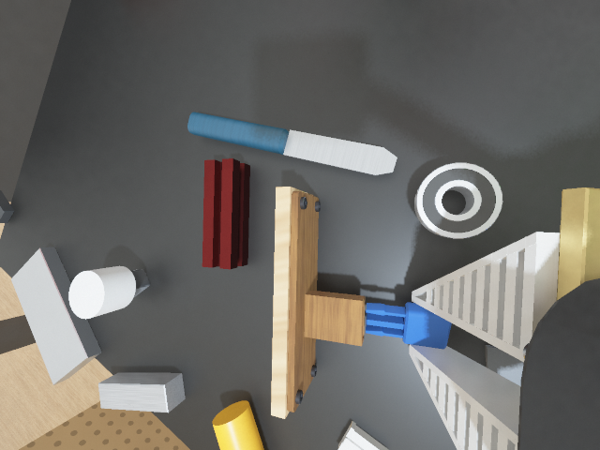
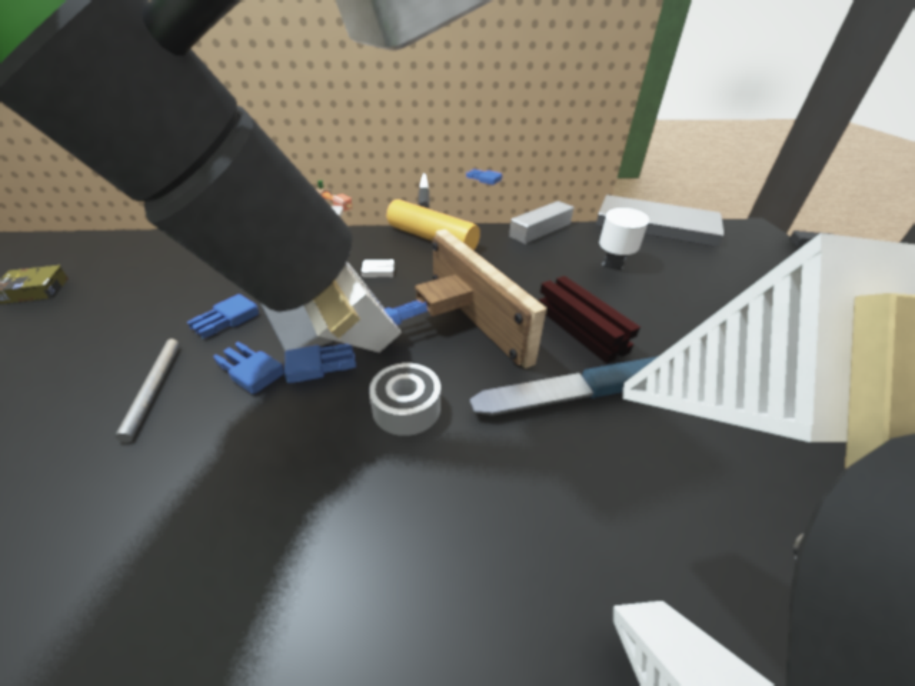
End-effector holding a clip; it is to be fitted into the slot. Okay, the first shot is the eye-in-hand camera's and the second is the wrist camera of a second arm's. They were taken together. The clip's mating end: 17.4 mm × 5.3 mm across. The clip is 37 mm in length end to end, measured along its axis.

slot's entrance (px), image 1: [363, 320]
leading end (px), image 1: [366, 318]
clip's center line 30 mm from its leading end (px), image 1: [431, 326]
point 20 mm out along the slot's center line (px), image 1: [407, 326]
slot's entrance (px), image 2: [423, 300]
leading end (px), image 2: [422, 305]
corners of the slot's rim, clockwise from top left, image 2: [416, 288], [430, 303], [430, 313], [416, 298]
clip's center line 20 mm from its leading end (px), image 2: [392, 316]
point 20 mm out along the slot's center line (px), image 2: [393, 309]
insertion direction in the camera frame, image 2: [0.87, -0.31, 0.38]
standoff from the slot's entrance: 0.9 mm
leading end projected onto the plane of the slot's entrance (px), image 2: [423, 305]
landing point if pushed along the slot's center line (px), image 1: [364, 317]
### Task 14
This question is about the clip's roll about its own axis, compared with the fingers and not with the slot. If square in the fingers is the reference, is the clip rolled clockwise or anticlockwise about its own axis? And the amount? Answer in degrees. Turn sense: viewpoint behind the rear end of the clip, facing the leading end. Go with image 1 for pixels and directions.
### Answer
anticlockwise, 27 degrees
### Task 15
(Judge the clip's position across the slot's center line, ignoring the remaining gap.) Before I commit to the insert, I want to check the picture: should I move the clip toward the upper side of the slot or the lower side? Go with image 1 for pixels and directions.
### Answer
Move it toward the lower side in the picture.
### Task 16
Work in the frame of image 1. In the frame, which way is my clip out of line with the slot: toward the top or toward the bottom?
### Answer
top
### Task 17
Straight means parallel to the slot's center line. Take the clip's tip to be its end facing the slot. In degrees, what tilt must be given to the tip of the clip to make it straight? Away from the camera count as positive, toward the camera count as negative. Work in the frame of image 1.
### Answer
+4°
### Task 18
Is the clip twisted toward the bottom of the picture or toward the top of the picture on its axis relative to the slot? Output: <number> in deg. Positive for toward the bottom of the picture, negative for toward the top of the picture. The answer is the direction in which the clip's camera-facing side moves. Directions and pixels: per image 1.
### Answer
+27
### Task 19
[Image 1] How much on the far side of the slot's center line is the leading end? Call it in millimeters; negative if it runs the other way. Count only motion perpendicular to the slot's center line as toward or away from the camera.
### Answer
+2.9
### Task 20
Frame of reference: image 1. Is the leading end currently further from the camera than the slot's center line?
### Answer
yes
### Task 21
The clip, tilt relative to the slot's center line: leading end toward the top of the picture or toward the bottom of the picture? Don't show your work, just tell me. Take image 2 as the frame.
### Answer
up
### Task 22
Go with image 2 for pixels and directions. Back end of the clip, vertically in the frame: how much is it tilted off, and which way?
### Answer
3°, down
